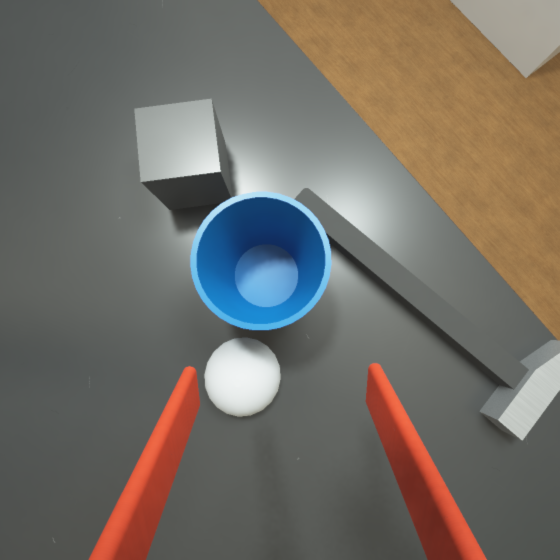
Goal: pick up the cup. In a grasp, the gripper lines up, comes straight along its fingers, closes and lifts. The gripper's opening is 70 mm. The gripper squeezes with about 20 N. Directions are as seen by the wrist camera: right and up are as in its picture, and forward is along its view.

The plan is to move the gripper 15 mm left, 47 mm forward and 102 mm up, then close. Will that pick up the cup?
No.
